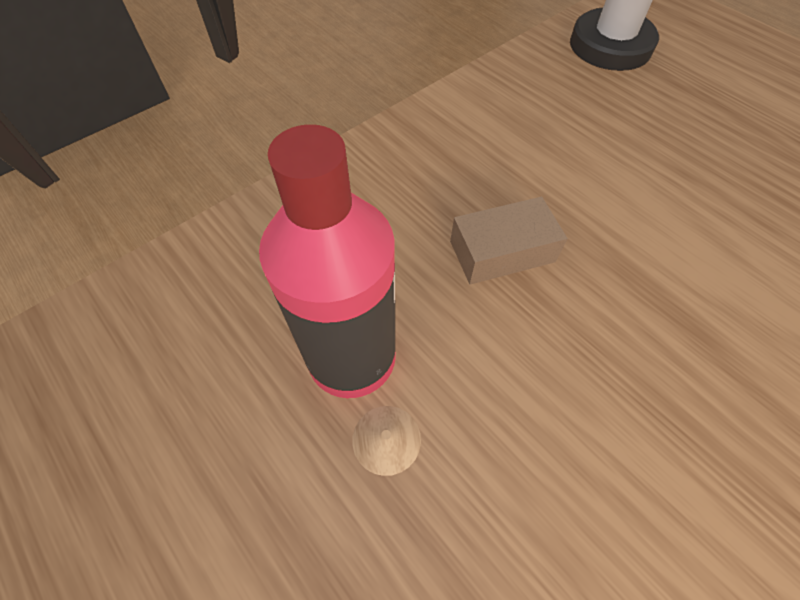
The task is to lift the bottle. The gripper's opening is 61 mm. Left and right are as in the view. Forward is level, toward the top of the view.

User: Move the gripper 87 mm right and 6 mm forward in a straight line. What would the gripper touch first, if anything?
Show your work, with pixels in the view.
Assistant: Path of the gripper's tip: (146, 112) to (445, 99)
Height above the table: 214 mm to 214 mm
Nothing is in the way.
Answer: Nothing
